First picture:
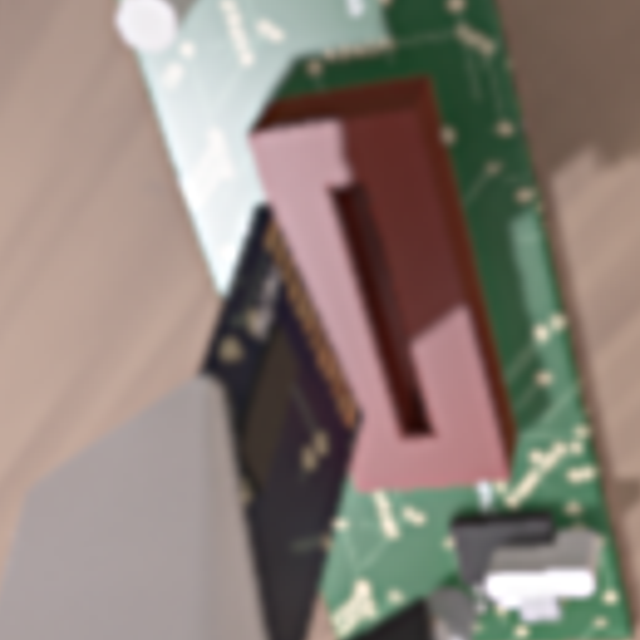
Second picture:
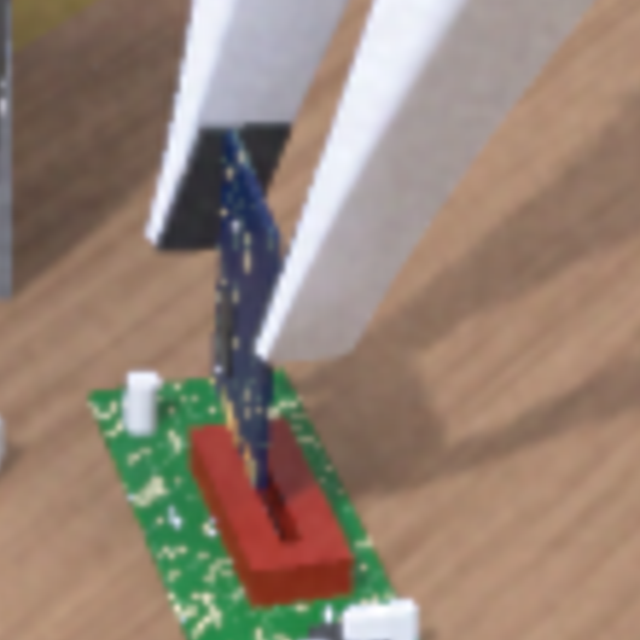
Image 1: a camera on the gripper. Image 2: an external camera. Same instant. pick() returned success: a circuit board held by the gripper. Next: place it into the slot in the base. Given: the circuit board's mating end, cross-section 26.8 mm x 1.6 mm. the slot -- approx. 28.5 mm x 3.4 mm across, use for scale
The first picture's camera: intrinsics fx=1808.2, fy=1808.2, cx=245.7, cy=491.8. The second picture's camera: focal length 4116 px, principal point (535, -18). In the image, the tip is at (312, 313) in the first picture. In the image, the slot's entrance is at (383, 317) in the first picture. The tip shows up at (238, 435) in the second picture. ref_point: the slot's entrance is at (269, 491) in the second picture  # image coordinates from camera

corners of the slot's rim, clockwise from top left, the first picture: (328, 188), (363, 183), (434, 435), (401, 438)
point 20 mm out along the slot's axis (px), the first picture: (338, 443)
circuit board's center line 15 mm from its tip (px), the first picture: (278, 433)
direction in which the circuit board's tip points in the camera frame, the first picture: [0.22, -0.75, 0.63]
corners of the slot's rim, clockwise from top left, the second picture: (236, 444), (256, 441), (303, 540), (282, 543)
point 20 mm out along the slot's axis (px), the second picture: (272, 384)
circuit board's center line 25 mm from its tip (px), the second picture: (245, 316)
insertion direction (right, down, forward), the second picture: [-0.06, 0.89, 0.45]
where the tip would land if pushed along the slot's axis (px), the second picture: (237, 474)
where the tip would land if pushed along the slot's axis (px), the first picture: (330, 270)

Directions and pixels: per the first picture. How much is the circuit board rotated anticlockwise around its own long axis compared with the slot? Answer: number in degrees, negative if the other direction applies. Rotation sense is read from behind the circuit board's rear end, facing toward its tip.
+1

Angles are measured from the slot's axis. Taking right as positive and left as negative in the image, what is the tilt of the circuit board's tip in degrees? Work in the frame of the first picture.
-4°

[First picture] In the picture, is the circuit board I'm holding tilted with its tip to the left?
Yes

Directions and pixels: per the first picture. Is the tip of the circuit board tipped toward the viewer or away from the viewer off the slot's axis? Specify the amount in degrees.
9° toward

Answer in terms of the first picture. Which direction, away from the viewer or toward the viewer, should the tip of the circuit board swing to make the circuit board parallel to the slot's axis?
away

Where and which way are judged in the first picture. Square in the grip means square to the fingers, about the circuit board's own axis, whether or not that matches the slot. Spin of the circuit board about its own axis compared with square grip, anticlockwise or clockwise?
clockwise

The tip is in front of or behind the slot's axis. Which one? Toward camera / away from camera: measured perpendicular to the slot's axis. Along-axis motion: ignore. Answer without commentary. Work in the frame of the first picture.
in front
